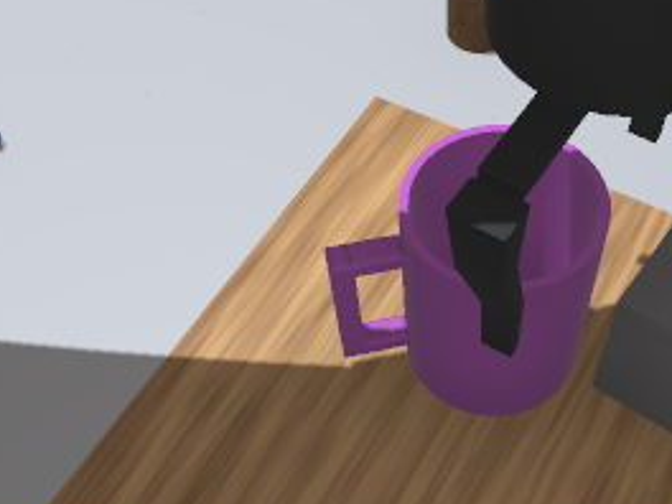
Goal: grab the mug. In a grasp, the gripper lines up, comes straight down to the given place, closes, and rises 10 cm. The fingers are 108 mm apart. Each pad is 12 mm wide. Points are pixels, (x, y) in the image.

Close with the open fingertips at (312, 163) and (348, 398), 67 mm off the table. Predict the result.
It's held firmly, and lifts cleanly.
